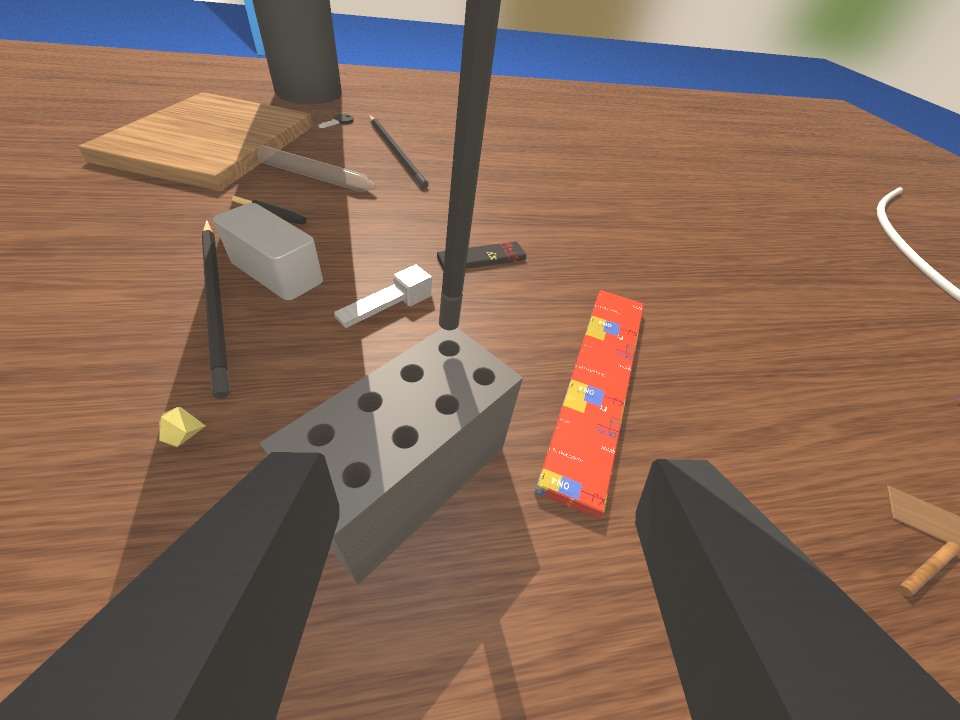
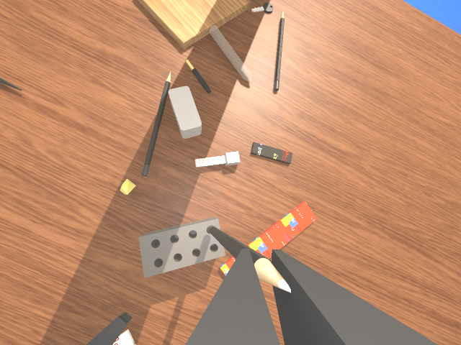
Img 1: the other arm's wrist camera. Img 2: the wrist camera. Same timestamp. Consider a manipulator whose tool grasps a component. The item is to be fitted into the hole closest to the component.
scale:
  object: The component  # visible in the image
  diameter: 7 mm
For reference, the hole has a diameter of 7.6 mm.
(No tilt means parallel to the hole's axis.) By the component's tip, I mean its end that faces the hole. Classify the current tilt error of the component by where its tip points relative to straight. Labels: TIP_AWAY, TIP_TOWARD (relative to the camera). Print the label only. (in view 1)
TIP_TOWARD
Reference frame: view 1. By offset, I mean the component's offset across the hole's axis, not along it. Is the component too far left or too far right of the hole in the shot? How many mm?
Left, 1 mm
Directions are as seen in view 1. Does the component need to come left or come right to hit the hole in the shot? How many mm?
Right, 1 mm
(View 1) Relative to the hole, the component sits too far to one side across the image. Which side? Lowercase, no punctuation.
left
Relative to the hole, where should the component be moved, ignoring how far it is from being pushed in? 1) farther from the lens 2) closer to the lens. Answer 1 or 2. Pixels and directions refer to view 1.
2
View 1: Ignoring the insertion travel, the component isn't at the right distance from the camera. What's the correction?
Bring it closer to the camera.
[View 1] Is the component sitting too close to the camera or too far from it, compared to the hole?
Too far
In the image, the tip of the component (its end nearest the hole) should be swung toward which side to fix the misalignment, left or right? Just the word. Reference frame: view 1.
right
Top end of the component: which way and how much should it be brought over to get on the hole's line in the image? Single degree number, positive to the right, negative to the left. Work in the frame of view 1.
-2°
